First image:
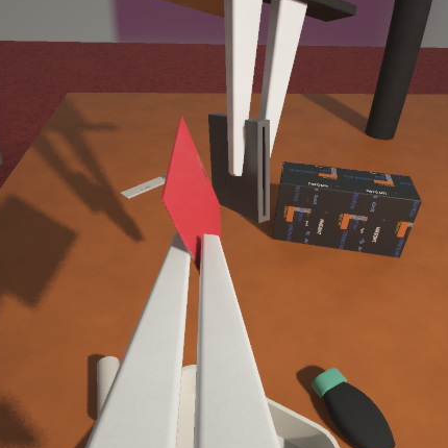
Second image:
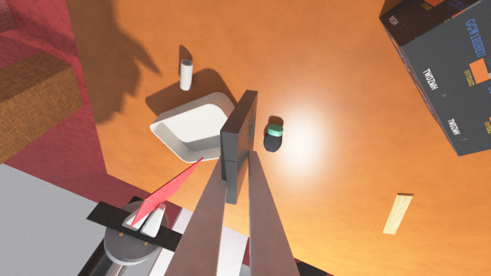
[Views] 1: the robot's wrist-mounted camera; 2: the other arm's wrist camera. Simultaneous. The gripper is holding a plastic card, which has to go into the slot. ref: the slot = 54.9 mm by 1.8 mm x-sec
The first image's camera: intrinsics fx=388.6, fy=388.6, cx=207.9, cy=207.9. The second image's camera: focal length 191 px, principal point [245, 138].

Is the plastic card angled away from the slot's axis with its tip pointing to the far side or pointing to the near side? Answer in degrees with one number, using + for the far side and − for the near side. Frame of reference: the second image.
-23
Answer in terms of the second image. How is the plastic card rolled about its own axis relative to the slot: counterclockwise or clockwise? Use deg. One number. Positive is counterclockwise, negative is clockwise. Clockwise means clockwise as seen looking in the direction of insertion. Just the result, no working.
20
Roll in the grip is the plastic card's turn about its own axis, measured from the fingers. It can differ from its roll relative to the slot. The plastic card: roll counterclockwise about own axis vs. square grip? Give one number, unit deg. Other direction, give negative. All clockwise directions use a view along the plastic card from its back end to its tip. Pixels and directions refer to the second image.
25
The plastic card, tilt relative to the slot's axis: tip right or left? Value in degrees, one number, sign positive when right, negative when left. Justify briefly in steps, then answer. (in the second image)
Tip at [178, 175]
50 mm back along its center line: [162, 197]
If it were straight, that would be at [186, 216]
The difference has a component of 24.7 px left
At about 1.18 px/mm, that's 24.7 / 1.18 = 20.9 mm
Its back end leans asin(20.9 / 50) = 25° that way, so its tip points right
Answer: 25
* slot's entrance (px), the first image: [264, 173]
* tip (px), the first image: [201, 162]
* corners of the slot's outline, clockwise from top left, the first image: [262, 128], [265, 128], [265, 215], [263, 215]
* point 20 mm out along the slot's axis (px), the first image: [287, 180]
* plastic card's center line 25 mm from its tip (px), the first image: [199, 183]
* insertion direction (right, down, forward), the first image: [-0.52, -0.27, 0.81]
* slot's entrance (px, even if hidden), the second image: [240, 171]
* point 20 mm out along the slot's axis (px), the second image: [239, 188]
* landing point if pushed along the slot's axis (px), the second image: [178, 173]
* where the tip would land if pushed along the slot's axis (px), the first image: [199, 162]
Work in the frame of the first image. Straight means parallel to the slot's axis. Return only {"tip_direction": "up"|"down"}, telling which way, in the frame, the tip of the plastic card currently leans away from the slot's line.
{"tip_direction": "up"}
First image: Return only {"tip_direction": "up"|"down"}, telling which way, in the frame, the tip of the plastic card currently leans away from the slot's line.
{"tip_direction": "up"}
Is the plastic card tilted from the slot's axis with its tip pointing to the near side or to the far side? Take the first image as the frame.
far side
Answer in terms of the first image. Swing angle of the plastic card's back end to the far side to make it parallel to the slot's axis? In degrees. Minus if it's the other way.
26
